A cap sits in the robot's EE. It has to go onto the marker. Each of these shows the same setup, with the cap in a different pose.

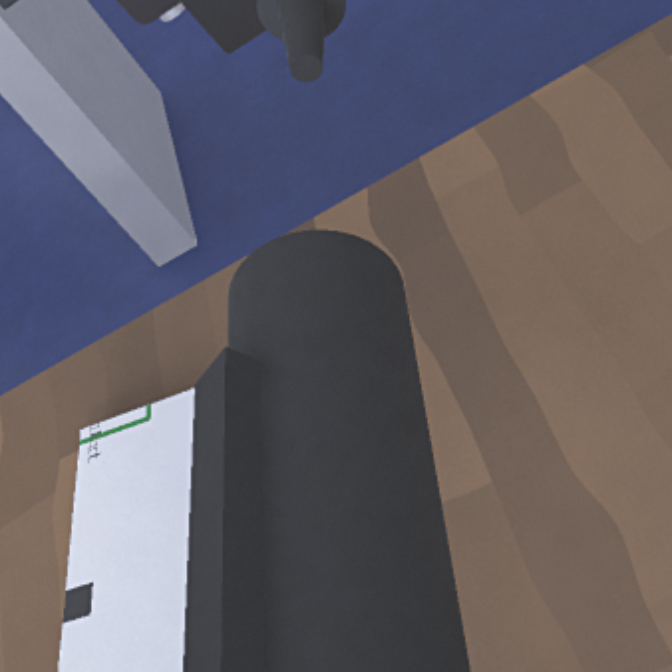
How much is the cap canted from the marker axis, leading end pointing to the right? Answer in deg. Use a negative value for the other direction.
0
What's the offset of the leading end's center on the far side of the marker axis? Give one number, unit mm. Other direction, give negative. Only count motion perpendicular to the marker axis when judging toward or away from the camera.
9
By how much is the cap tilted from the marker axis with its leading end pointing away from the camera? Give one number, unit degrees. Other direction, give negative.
0
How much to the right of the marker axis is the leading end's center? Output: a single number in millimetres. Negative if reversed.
-1
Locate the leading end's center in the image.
(316, 295)

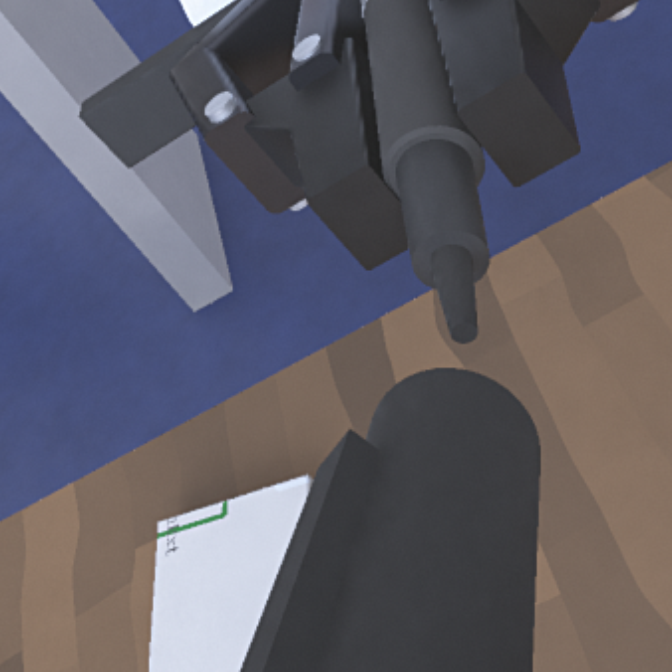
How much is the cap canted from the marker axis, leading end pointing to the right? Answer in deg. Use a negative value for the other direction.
9
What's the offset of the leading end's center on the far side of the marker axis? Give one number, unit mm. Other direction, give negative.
-9
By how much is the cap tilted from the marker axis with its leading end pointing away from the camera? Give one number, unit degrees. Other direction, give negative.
21
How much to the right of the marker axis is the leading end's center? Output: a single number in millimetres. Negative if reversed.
-2
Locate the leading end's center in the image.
(454, 445)

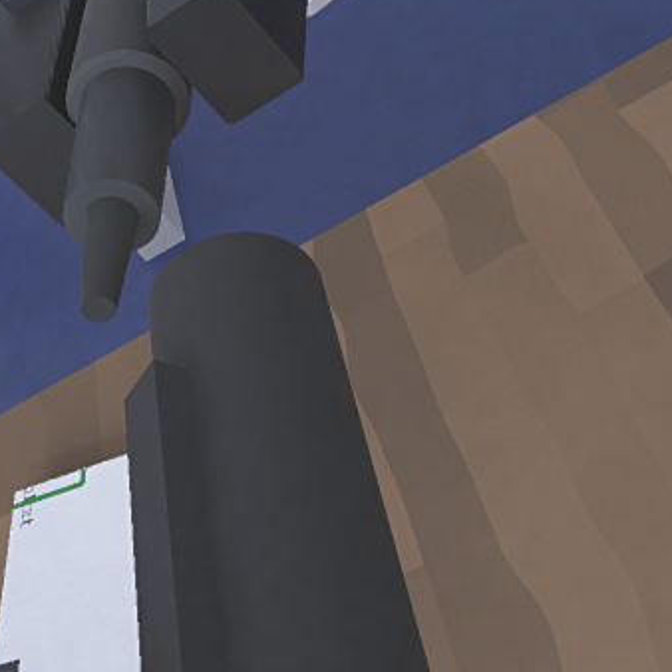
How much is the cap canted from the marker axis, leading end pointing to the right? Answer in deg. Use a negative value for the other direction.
-7
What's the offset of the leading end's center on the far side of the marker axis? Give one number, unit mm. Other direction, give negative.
-3
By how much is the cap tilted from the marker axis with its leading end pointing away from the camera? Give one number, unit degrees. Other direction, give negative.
2
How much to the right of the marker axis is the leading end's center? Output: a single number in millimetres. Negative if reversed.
10
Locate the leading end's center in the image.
(235, 298)
